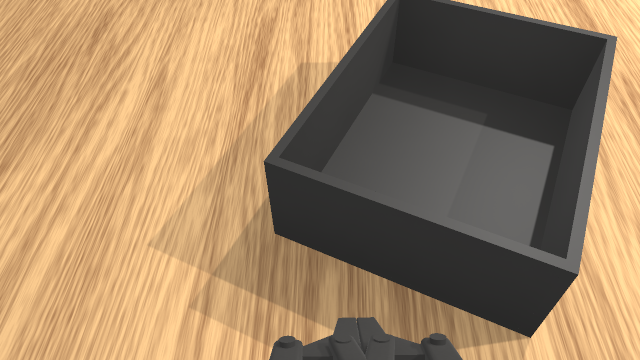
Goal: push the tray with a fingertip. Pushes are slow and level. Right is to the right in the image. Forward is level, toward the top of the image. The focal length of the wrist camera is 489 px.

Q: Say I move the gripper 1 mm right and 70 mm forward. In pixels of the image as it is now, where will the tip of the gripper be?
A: (351, 175)

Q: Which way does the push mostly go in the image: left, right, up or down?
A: up

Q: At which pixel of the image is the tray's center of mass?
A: (448, 142)

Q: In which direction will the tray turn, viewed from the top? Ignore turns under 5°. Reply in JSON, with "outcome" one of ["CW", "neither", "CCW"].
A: {"outcome": "CW"}

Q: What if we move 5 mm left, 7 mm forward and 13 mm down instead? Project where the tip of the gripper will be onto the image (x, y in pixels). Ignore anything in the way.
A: (340, 334)

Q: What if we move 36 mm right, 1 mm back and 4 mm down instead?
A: (468, 347)

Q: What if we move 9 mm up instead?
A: (357, 327)

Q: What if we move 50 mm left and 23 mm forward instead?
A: (210, 277)
